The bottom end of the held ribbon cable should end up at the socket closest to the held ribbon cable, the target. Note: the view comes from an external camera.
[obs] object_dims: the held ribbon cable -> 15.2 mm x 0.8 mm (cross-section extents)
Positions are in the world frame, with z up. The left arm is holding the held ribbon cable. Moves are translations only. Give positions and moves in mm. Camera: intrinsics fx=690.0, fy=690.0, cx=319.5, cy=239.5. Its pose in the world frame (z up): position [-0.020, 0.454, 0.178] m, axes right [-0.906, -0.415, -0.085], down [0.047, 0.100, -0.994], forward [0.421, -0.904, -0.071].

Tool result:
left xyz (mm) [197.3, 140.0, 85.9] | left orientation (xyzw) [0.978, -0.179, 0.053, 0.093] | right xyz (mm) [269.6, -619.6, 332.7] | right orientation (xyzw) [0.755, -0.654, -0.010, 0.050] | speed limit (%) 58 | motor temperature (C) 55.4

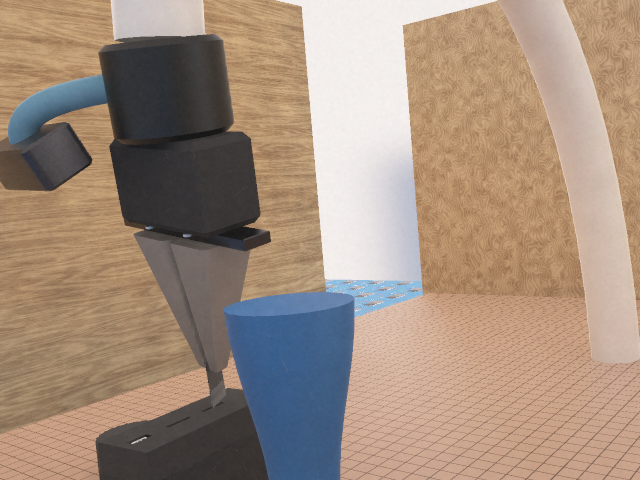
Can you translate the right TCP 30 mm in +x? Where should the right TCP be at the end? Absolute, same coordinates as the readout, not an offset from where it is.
[299.6, -619.6, 332.7]
